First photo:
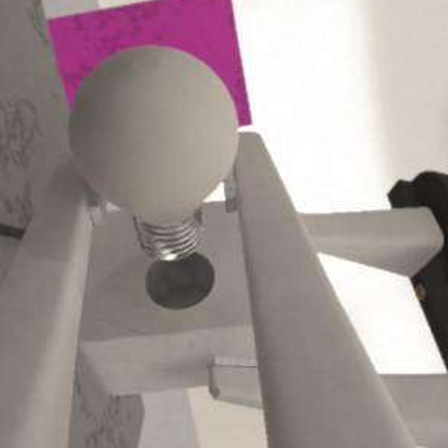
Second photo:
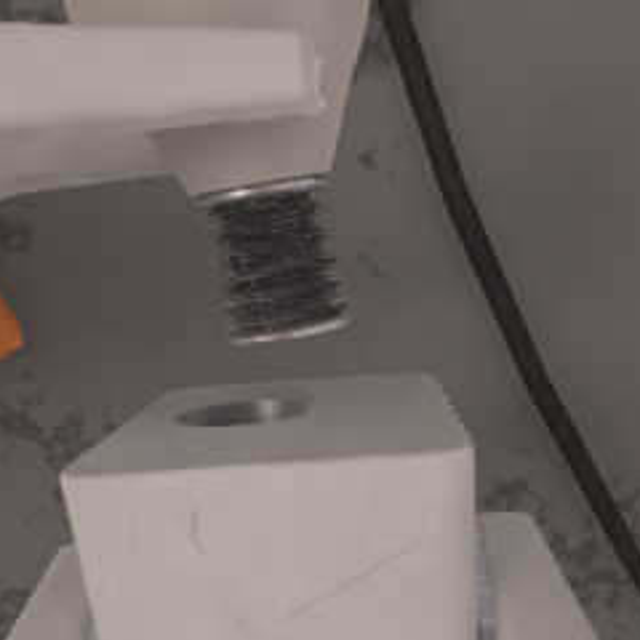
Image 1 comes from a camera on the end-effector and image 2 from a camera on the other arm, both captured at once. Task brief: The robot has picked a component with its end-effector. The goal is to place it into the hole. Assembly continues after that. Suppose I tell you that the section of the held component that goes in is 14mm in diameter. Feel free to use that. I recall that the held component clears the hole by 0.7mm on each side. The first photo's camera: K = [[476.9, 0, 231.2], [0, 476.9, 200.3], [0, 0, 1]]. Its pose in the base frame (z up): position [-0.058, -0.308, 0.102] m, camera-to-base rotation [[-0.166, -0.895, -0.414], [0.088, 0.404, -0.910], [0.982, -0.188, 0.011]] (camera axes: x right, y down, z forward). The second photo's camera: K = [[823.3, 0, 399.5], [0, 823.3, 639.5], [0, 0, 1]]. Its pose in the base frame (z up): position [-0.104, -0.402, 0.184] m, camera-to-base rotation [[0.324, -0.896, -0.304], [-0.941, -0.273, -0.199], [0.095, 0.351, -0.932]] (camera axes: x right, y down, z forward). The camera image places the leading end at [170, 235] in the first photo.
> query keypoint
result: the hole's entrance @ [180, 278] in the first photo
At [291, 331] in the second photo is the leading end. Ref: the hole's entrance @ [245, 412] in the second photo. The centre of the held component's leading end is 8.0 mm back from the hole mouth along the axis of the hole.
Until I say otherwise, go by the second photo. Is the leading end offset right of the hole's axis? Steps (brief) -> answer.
Leading end at [291, 331], hole at [245, 412]
Gap along the axis ≈ 8.0 mm
Pushed straight in, it lands at [299, 407]
Its miss has a component of 54.5 px right
Scale that way ≈ 9.08 px/mm
Offset = 54.5 / 9.08 = 6.0 mm
Answer: yes

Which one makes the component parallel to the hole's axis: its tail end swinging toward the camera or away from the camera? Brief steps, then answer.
If it were straight, the component would be seen about 86° from end-on
It's seen about 83° from end-on
Its tail end leans 86 - 83 = 3° toward the camera, so its leading end points away from the camera
Answer: away

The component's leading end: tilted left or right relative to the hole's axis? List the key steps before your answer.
Leading end at [291, 331]
20 mm back along its center line: [245, 113]
If it were straight, that would be at [267, 112]
The difference has a component of 21.5 px left
At about 10.44 px/mm, that's 21.5 / 10.44 = 2.1 mm
Its tail end leans asin(2.1 / 20) = 6° that way, so its leading end points right
Answer: right

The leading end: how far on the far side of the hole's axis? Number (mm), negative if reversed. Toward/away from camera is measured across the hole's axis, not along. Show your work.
The second photo: leading end at [291, 331], hole at [245, 412]
The first photo: leading end at [170, 235], hole at [180, 278]
Let g be the gap along the axis, d the offset away from the second photo's camera, and s the offset to the right in the second photo
s ≈ 6.0 mm
In the second photo it looks 7.9 mm out along the axis: 0.99 g + 0.16 d - 0.01 s = 7.9
In the first photo it looks 0.0 mm across the axis (right is positive): -1.0 d + 0.05 s = 0.0
Solving: g = 8.0 mm, d = 0.3 mm
Answer: 0.3

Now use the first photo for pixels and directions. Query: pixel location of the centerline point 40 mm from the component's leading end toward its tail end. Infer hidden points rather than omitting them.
[149, 87]

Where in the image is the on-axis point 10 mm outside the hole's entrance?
[174, 250]

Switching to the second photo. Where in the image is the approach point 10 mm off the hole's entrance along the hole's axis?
[231, 315]

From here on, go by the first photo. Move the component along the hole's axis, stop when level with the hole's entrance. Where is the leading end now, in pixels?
[175, 257]
